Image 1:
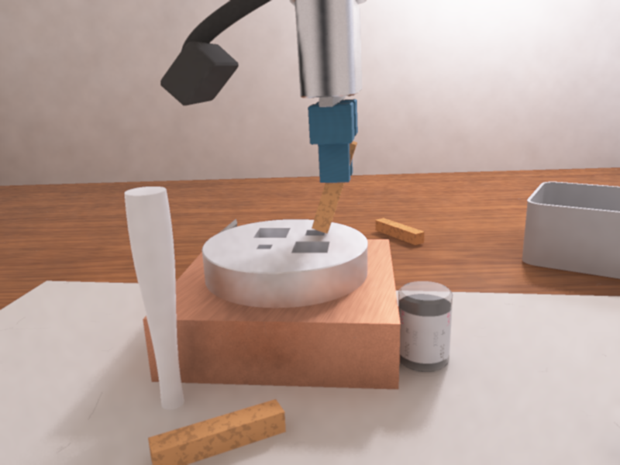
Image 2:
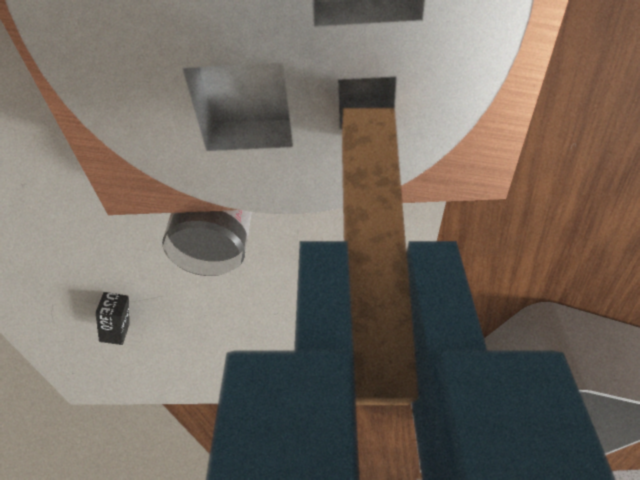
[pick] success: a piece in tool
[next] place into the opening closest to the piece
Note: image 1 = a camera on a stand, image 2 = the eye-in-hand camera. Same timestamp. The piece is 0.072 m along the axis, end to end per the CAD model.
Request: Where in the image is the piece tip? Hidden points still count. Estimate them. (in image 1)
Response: (320, 228)
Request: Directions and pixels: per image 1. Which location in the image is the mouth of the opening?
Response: (315, 232)
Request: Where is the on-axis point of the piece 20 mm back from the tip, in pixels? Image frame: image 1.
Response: (328, 205)
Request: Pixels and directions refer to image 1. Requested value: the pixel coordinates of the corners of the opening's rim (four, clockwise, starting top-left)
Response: (306, 229), (325, 229), (324, 235), (304, 235)
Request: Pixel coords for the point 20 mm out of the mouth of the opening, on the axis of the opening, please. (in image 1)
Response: (314, 208)
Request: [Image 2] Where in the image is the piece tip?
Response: (367, 124)
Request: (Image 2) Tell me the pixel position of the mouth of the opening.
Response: (366, 104)
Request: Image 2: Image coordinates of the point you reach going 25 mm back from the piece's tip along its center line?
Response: (370, 204)
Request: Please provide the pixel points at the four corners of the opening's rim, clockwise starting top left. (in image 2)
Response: (338, 79), (396, 76), (393, 126), (339, 129)
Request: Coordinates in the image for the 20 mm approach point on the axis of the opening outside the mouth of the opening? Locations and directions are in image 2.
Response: (372, 147)
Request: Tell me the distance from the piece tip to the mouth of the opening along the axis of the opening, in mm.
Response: 3.5
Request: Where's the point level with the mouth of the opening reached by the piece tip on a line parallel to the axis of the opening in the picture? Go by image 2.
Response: (366, 117)
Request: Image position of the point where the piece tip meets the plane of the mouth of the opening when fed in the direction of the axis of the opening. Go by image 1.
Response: (320, 232)
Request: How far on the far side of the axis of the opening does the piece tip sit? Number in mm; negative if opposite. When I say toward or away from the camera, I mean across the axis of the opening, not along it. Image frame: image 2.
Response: 4.2
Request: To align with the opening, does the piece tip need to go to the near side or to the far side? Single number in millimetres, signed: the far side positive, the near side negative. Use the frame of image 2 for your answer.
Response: -4.2
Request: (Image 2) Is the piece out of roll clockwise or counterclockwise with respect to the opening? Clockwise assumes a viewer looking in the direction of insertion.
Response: clockwise
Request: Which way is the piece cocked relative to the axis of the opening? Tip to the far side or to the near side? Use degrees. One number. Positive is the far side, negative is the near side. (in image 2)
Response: -18
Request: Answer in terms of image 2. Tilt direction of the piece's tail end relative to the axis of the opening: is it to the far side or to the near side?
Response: far side
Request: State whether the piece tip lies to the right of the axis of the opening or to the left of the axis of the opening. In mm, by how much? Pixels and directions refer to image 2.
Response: 0.6 mm left
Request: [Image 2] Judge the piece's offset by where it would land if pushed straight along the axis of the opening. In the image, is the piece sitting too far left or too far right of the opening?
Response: Left
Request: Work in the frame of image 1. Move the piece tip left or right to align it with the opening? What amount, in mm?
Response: 4.3 mm left
